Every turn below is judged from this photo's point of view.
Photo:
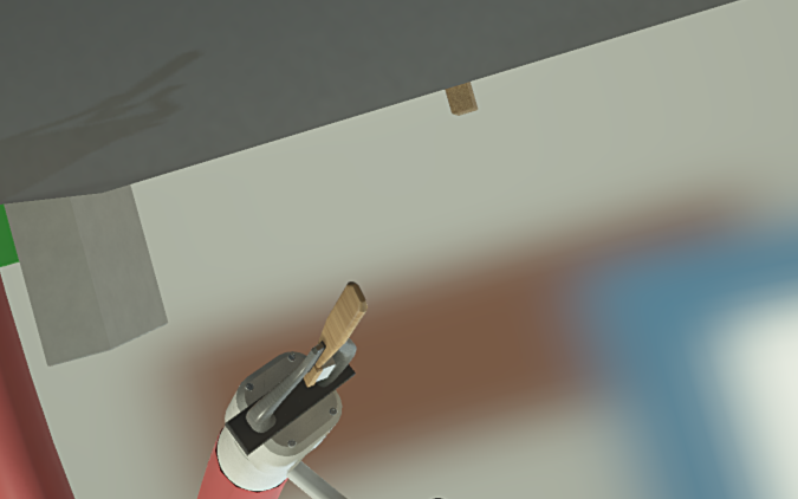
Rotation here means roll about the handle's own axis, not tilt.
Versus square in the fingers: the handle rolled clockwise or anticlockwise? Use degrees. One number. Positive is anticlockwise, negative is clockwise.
-14.7

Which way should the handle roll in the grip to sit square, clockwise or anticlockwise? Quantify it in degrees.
Anticlockwise, 14.7°
